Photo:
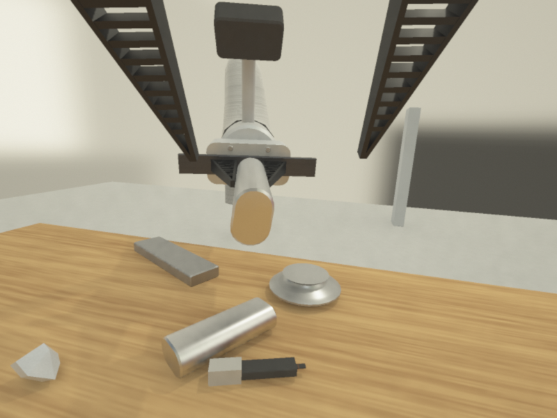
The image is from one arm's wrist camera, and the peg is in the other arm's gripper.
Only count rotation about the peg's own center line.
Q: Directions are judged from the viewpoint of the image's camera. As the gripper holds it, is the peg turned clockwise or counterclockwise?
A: Clockwise
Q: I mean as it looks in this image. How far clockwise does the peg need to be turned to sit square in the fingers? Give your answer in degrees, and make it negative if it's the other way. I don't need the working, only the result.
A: -8
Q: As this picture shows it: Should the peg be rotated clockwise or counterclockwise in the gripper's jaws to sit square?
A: Counterclockwise
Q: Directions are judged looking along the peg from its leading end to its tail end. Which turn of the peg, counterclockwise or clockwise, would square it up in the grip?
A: Counterclockwise
